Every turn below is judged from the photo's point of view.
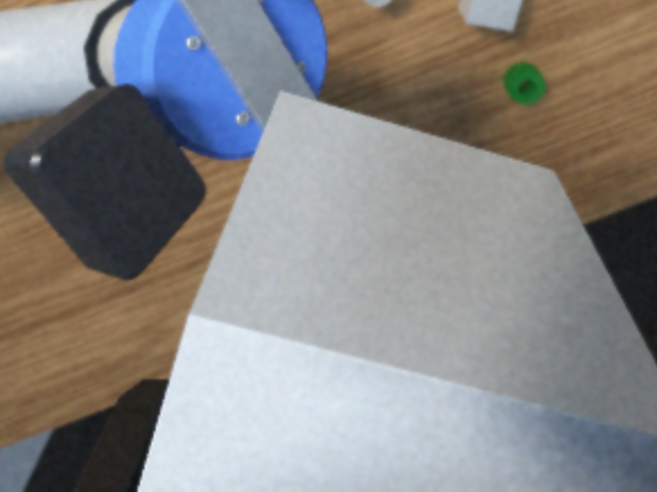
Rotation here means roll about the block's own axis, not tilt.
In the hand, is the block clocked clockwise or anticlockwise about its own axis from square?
clockwise
